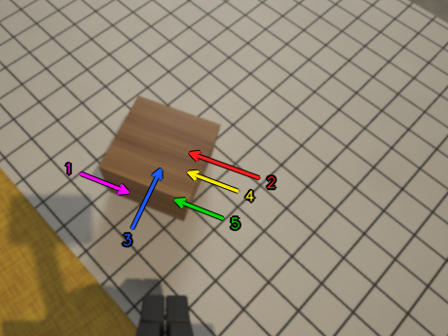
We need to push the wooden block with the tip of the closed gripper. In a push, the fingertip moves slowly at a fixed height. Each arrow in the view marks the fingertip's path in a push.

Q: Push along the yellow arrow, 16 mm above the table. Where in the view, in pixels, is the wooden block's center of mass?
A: [161, 160]

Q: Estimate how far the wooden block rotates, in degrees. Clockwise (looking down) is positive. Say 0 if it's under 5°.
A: 0
